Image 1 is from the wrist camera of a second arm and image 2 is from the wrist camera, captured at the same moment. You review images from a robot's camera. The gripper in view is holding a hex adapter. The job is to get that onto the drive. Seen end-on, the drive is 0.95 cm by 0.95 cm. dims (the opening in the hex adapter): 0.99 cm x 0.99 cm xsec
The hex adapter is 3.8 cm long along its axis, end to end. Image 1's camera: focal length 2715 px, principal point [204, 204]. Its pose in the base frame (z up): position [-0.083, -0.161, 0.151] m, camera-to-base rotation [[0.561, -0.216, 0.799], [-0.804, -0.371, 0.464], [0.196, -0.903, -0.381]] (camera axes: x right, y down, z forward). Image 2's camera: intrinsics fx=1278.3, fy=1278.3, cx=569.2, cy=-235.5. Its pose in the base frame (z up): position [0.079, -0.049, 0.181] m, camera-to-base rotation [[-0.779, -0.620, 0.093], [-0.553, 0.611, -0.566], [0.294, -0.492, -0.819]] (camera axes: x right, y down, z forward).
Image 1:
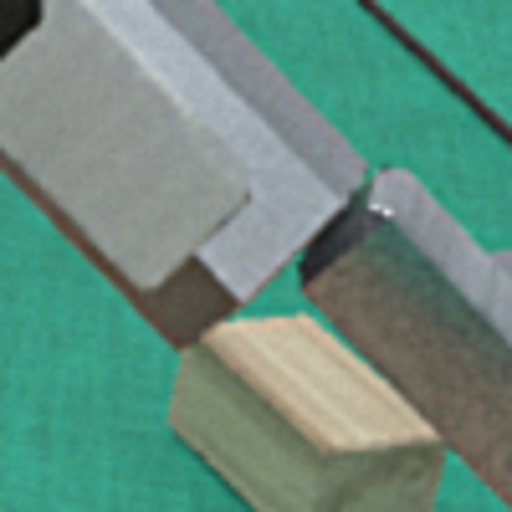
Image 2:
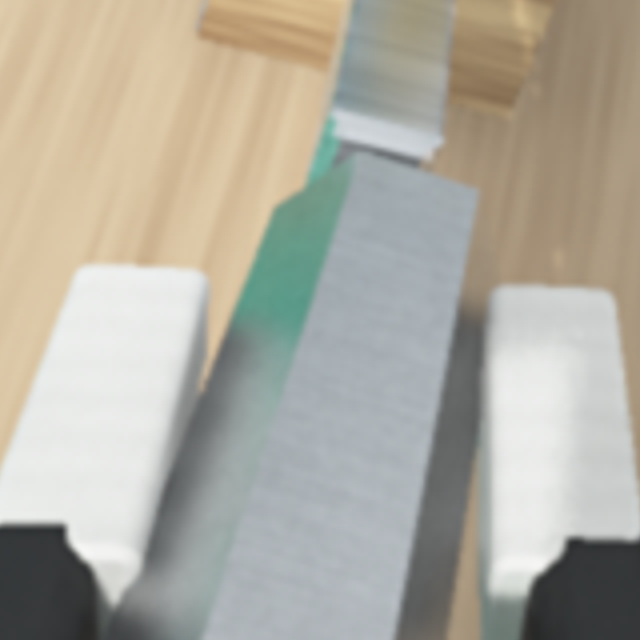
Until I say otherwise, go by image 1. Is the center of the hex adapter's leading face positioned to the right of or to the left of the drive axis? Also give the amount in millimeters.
left, 5.6 mm
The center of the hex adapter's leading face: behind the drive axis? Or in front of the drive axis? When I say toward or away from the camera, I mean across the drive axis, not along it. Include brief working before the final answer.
Image 1: leading end at [276, 260], drive at [339, 215]
Image 2: leading end at [389, 242], drive at [370, 179]
Let g be the gap along the axis, d the offset away from image 1's camera, and s the offset to the right in image 1
s ≈ -5.6 mm
In image 1 it looks 0.8 mm out along the axis: 0.98 g + 0.2 d = 0.8
In image 2 it looks 2.3 mm across the axis (right is positive): -0.98 d - 0.19 s = 2.3
Solving: g = 1.1 mm, d = -1.3 mm
=> in front
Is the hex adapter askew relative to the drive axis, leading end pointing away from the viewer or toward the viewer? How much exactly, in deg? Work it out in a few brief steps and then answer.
If it were straight, the hex adapter would be seen about 79° from end-on
It's seen about 85° from end-on
Its tail end leans 85 - 79 = 6° away from the viewer, so its leading end points toward the viewer
=> toward, 6°
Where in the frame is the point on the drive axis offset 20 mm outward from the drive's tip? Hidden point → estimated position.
[150, 16]
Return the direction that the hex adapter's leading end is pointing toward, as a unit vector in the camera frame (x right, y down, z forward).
[0.69, 0.72, 0.05]
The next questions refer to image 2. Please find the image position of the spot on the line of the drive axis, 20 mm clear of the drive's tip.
[338, 390]
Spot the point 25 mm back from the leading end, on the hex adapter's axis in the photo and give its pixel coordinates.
[311, 535]
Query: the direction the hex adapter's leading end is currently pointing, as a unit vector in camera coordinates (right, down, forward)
[0.07, -0.40, 0.92]
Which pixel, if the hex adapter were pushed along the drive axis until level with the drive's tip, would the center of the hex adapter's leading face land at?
[390, 233]
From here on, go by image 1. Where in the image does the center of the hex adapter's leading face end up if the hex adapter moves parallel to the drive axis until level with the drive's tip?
[286, 271]
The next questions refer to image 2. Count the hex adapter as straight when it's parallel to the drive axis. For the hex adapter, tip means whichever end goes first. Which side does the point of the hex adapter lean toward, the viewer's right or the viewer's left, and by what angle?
The viewer's right, 6°
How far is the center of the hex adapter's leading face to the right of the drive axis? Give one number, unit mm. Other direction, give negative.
2.2
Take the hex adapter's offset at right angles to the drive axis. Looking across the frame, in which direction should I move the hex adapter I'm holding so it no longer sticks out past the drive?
To the left.
